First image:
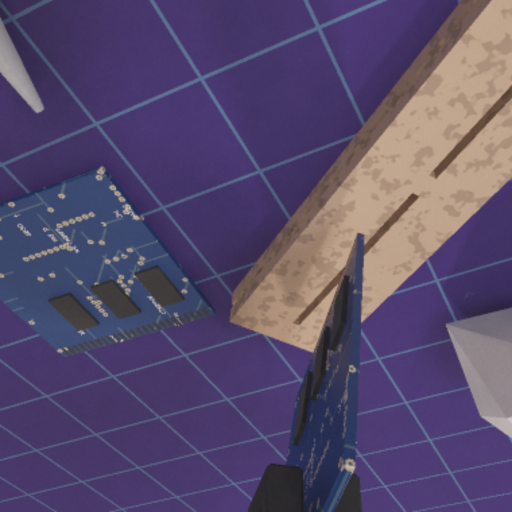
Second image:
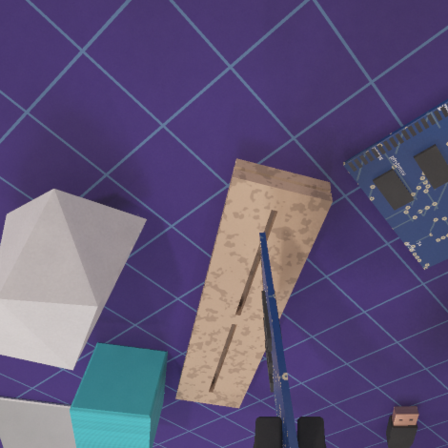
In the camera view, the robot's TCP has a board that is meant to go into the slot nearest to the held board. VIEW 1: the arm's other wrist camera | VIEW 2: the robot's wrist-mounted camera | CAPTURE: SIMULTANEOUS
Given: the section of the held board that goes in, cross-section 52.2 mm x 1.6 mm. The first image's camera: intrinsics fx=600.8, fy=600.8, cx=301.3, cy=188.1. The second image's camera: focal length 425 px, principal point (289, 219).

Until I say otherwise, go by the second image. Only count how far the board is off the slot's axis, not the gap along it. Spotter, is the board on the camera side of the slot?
Yes
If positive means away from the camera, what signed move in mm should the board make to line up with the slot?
+6.3 mm
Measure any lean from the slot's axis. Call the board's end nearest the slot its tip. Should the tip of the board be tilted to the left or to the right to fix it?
The tip should be tilted to the right.
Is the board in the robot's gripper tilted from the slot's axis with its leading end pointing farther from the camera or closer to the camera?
closer
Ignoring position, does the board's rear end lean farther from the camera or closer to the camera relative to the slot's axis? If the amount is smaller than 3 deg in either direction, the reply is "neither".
farther
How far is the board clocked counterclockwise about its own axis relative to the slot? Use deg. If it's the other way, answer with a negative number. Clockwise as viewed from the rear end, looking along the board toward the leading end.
17
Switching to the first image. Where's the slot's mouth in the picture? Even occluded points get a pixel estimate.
(350, 265)
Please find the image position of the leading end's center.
(327, 322)
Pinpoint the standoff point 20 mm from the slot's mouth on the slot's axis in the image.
(355, 331)
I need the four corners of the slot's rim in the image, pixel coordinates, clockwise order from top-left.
(411, 193), (419, 197), (299, 325), (292, 322)
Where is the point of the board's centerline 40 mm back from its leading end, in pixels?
(310, 475)
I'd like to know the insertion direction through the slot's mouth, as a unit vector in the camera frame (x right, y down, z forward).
[0.00, -0.63, 0.78]
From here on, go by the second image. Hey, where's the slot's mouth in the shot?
(254, 268)
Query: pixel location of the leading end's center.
(265, 287)
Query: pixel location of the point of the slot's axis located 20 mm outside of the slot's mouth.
(250, 315)
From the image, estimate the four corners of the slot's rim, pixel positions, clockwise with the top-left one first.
(271, 210), (277, 211), (240, 315), (235, 314)
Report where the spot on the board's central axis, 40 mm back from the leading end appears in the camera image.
(283, 422)
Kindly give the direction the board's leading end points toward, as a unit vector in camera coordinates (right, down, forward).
[-0.15, -0.73, 0.67]
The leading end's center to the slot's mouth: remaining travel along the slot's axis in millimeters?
13.9 mm
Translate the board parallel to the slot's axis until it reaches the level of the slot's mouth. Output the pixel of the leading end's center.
(267, 256)
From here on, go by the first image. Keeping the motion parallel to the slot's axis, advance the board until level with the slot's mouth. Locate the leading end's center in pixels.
(325, 278)
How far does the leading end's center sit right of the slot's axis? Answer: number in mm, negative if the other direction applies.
-6.3
